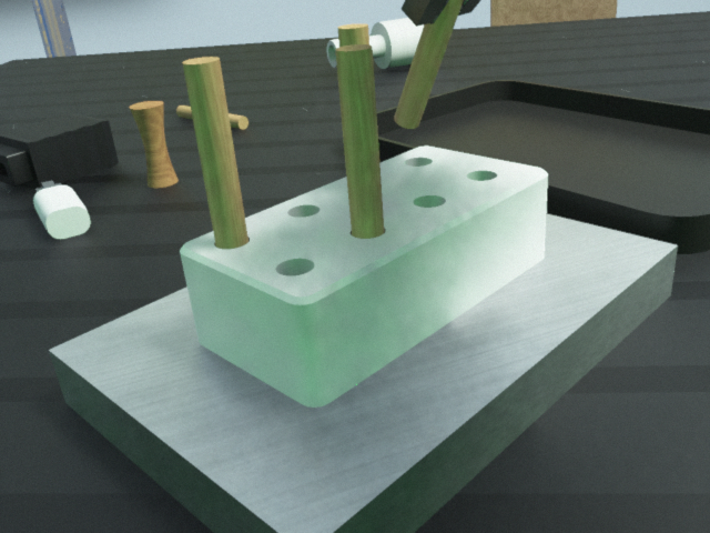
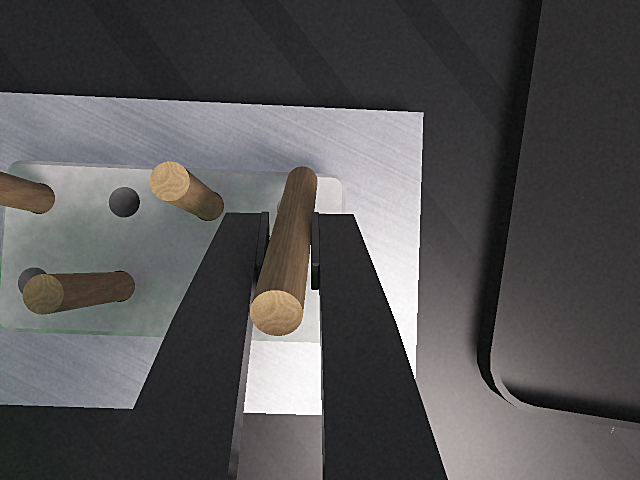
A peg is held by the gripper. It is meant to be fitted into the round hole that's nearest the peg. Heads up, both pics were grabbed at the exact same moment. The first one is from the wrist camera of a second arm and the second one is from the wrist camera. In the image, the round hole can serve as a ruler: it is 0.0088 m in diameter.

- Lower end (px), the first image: (406, 120)
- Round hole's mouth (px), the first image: (418, 161)
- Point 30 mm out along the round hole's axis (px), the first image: (414, 63)
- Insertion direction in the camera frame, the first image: [0.08, 0.89, 0.44]
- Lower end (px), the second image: (302, 181)
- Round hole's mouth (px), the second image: (292, 209)
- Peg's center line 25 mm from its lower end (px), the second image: (295, 214)
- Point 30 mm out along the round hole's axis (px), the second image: (288, 195)
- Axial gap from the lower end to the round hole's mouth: 11 mm
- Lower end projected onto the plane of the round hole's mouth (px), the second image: (302, 187)
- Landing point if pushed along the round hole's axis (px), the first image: (408, 156)
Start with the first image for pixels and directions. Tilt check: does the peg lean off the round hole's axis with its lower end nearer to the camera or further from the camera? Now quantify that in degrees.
20° further
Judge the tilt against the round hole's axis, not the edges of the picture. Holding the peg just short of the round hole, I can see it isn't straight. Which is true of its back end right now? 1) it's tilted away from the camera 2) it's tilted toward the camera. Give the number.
2
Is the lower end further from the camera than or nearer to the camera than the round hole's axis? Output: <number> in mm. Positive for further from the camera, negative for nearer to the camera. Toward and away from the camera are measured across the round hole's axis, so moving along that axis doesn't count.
6
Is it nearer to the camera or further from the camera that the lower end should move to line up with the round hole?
Nearer
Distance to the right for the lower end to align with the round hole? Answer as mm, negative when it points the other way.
3
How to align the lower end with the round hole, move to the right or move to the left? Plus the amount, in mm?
3 mm right
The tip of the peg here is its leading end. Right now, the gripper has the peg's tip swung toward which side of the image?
Left
